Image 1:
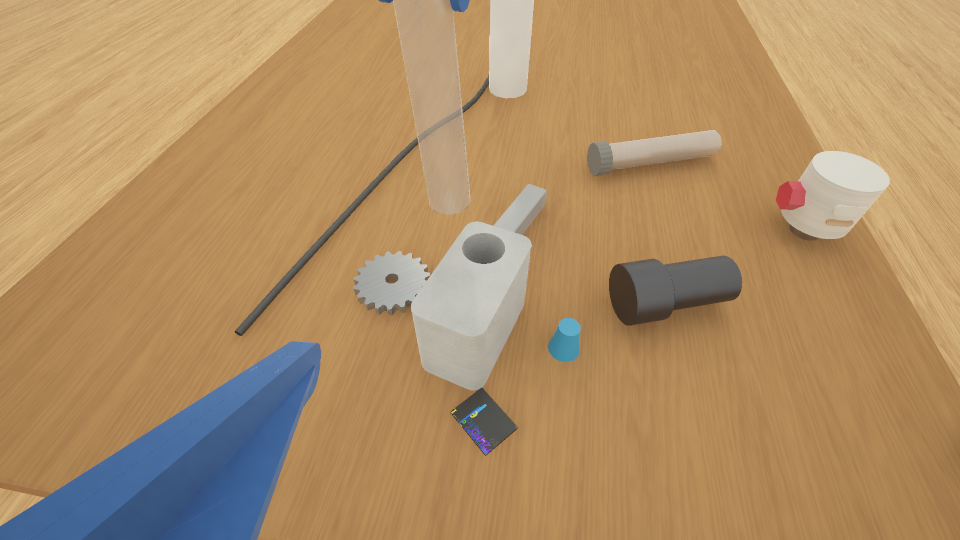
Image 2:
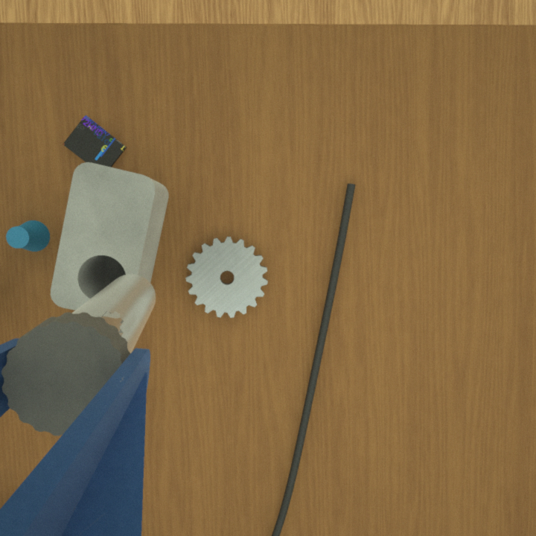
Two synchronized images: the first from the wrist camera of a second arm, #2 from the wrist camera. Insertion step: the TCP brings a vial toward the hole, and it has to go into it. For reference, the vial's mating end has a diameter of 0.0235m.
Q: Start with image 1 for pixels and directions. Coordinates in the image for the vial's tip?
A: [450, 202]

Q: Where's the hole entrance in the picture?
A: [483, 248]

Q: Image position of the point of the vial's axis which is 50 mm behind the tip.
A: [439, 121]

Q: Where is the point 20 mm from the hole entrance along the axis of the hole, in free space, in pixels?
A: [483, 223]

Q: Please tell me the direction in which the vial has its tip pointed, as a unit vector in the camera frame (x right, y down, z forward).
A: [0.06, 0.67, 0.74]

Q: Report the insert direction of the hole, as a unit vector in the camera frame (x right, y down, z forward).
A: [0.00, 0.66, 0.75]

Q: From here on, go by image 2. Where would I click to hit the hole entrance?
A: [102, 278]

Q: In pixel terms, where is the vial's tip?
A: [131, 297]

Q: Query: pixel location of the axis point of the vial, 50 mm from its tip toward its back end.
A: [114, 318]

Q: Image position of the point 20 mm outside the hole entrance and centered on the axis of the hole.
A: [91, 283]

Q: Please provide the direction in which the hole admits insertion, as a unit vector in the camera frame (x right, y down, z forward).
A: [-0.09, -0.10, 0.99]

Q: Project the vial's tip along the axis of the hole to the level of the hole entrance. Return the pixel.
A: [141, 289]

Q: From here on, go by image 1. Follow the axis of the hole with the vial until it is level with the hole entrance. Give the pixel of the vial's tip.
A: [452, 235]

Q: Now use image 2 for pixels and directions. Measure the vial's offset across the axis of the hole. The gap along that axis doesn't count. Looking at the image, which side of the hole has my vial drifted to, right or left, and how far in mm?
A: Right, 21 mm

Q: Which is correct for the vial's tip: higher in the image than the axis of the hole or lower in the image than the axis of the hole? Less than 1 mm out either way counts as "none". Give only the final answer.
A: Lower

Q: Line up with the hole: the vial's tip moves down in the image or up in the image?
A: Up

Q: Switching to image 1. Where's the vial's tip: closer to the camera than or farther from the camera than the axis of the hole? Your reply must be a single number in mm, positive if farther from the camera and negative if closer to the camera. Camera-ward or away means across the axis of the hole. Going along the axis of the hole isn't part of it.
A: 11

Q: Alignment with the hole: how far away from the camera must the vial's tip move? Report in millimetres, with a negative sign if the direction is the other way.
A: -11
